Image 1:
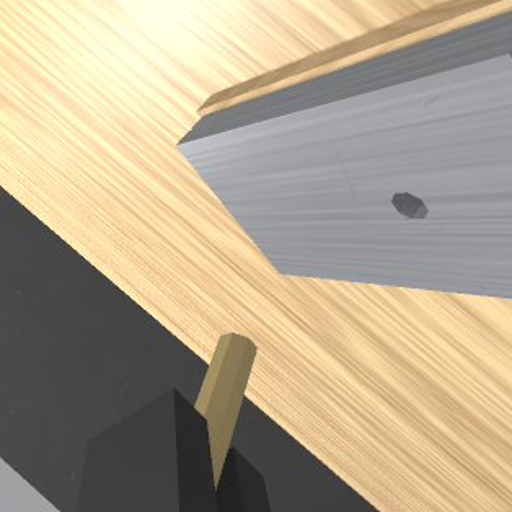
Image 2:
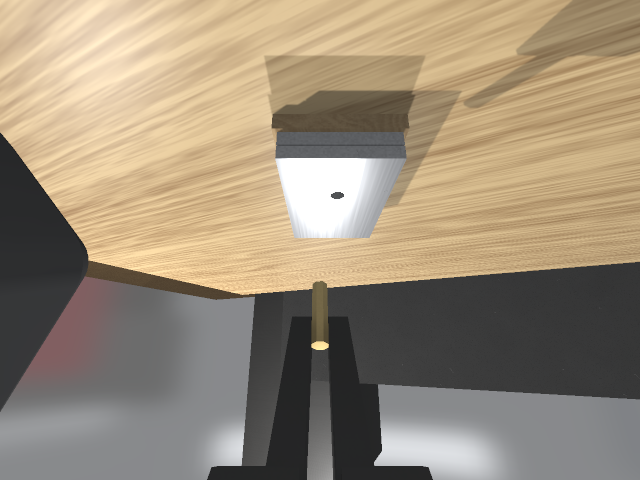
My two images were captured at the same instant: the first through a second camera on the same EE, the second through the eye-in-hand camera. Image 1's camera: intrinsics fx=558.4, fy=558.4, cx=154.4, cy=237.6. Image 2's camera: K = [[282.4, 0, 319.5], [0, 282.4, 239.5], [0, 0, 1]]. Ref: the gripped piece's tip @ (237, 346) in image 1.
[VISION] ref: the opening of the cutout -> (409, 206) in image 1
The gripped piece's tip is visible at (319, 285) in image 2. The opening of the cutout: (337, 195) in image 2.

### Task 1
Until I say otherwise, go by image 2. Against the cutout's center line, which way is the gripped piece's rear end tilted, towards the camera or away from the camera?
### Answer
towards
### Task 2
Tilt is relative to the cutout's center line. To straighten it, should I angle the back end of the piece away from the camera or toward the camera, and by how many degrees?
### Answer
Away from the camera, 27 degrees
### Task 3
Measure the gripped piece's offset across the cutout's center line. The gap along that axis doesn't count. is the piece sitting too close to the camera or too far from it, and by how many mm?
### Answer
too far from the camera, 4.8 mm
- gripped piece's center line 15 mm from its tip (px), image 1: (213, 419)
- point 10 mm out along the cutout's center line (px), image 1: (384, 241)
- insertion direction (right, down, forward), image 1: [0.63, -0.71, 0.31]
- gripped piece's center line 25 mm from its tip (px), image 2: (320, 335)
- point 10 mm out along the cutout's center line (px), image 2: (337, 213)
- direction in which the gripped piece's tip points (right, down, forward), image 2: [0.00, -0.69, 0.73]
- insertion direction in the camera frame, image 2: [0.00, -0.94, 0.34]
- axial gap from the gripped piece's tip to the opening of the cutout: 44.8 mm
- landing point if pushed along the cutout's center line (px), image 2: (319, 200)
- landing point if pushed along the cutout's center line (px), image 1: (366, 175)
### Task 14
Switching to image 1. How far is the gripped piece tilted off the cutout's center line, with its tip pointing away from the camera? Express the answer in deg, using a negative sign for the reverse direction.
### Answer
22
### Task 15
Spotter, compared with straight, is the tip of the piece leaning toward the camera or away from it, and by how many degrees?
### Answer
Away from the camera, 22°
